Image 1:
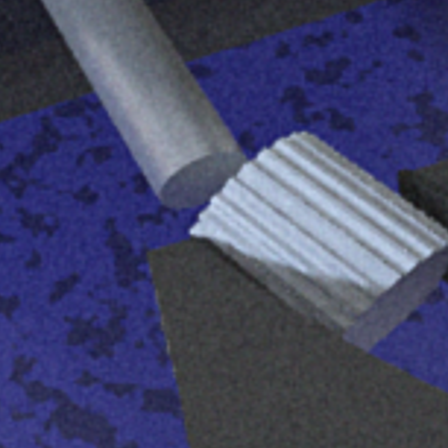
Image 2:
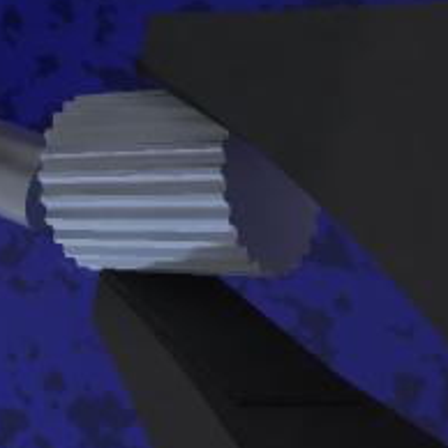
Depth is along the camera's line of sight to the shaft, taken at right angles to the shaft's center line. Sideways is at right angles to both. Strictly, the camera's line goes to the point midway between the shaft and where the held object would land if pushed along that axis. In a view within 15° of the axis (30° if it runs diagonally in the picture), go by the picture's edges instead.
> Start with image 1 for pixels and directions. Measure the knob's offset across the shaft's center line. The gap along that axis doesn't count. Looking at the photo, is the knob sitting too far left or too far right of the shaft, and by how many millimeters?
Too far right, 2.6 mm
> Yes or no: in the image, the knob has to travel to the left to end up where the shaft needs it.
Yes
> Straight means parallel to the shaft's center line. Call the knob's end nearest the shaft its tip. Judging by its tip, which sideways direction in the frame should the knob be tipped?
Right
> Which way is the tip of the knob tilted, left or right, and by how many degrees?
Left, 19 degrees
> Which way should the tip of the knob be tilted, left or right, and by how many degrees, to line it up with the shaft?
Right, 19 degrees
